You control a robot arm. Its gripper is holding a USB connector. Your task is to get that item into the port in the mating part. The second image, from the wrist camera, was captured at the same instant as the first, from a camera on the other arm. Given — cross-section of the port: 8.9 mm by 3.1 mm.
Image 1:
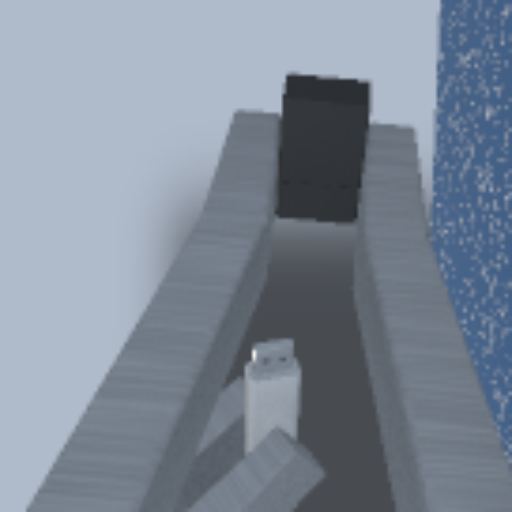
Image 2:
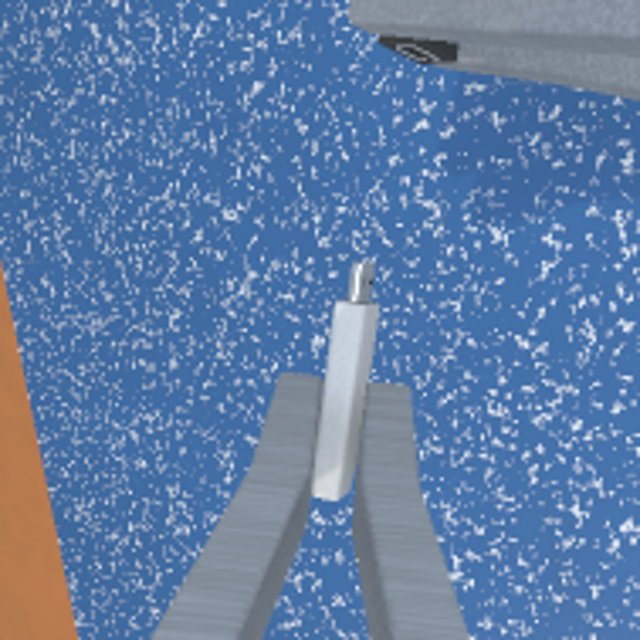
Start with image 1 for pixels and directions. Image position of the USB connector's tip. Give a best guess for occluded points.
(273, 344)
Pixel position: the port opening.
(316, 208)
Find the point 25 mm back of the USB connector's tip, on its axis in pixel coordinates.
(271, 423)
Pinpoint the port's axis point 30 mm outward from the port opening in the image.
(305, 330)
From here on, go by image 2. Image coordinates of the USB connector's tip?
(364, 262)
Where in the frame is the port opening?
(417, 53)
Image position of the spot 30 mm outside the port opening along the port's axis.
(394, 229)
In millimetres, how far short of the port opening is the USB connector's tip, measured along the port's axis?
36 mm
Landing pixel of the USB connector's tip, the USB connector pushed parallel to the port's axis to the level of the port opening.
(391, 44)
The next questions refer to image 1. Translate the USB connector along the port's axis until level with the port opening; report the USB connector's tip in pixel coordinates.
(283, 199)
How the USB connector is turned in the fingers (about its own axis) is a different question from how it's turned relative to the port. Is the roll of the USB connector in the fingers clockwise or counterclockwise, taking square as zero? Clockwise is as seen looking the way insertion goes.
counterclockwise
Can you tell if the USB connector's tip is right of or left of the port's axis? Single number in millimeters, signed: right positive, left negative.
-6
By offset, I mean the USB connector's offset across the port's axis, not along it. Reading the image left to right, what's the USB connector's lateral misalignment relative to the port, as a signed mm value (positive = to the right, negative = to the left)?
-6 mm
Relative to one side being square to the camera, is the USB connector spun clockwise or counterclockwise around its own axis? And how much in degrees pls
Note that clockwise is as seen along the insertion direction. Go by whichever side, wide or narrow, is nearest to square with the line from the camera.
Can't tell exactly from this view: somewhere between 24 deg clockwise and 7 deg counterclockwise. I'd look again from closer, or from another side.
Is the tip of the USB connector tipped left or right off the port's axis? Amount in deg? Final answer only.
left, 1 deg
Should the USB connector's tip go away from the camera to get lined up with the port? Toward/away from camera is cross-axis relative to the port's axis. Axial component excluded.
no
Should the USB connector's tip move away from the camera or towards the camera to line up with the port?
towards
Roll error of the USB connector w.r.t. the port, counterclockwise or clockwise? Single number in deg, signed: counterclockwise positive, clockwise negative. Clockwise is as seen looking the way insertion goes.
-19
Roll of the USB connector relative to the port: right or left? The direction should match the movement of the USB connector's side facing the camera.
right
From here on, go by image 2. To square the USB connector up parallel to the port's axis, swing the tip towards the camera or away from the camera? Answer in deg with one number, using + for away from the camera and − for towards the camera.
+2
